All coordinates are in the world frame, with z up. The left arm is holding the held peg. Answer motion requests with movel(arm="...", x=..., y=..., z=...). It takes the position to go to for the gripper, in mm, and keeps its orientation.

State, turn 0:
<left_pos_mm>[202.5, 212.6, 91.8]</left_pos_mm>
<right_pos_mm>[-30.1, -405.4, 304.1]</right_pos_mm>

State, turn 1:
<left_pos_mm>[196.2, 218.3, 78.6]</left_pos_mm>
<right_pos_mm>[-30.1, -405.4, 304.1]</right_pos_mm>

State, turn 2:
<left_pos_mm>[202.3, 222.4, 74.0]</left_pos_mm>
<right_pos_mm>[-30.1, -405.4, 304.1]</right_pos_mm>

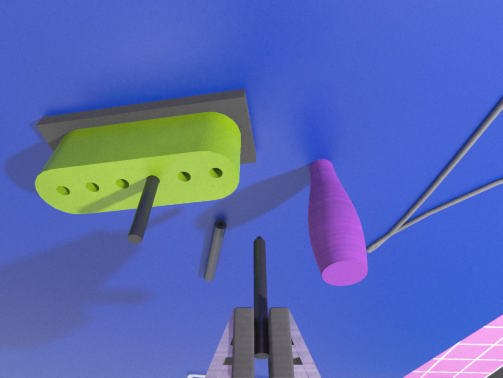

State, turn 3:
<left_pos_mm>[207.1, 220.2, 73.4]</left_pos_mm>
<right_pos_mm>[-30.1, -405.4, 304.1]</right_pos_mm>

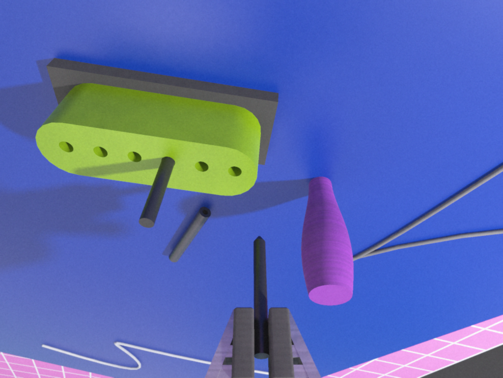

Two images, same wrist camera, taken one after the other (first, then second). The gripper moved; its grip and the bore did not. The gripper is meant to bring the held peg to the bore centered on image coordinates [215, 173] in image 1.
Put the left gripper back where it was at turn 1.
movel(arm="left", x=196.2, y=218.3, z=78.6)
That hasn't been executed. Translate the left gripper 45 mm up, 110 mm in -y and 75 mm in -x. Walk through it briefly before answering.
Now at [207.1, 220.2, 73.4]
Move by [-75.0, -110.0, 45.0]
x: 207.1 - 75.0 = 132.1
y: 220.2 - 110.0 = 110.2
z: 73.4 + 45.0 = 118.4
Final answer: movel(arm="left", x=132.1, y=110.2, z=118.4)
